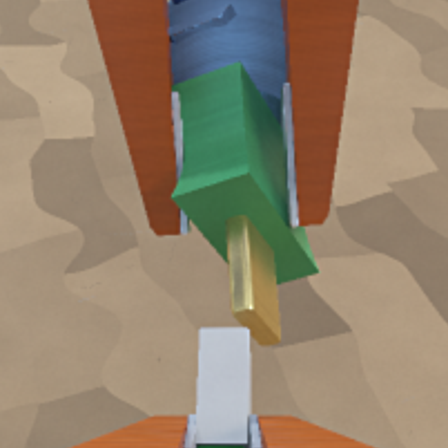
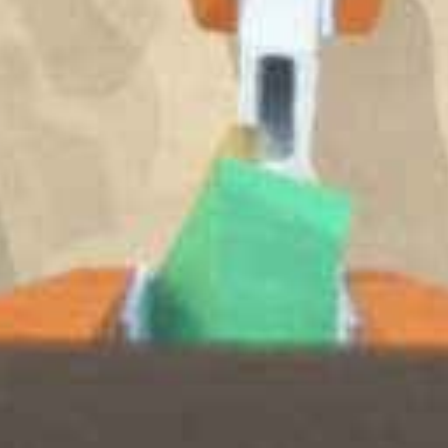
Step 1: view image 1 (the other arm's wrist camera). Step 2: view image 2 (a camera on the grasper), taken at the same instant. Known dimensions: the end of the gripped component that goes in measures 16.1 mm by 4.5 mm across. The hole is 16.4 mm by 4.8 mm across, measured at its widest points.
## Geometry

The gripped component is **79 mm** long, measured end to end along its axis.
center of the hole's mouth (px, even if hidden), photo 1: (226,351)
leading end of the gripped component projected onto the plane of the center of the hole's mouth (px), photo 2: (230,134)
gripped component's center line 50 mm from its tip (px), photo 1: (241,119)
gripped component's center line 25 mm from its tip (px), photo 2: (221,321)
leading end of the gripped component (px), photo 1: (257,328)
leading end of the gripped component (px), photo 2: (225,168)
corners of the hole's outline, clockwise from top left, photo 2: (256,56), (296,58), (291,165), (253,162)

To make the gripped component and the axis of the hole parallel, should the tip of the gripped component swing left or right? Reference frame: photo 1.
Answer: left
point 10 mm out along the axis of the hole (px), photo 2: (268,163)
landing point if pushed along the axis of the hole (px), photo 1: (256,360)

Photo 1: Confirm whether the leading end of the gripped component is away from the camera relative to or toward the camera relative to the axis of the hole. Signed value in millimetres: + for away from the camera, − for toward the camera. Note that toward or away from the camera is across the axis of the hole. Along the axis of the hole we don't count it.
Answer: +3.7

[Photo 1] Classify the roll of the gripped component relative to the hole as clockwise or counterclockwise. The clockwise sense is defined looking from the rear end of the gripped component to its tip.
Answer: clockwise

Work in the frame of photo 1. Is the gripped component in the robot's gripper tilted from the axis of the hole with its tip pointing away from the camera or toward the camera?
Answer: toward

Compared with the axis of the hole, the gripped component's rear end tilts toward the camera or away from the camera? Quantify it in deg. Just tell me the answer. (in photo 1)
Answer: away, 3.0 degrees
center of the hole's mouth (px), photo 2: (274,111)
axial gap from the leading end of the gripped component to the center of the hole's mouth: 6.7 mm

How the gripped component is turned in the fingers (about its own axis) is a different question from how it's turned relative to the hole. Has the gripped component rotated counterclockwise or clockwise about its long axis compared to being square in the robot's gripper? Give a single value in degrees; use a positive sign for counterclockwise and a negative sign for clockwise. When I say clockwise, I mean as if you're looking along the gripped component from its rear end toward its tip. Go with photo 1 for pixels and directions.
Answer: -21.8
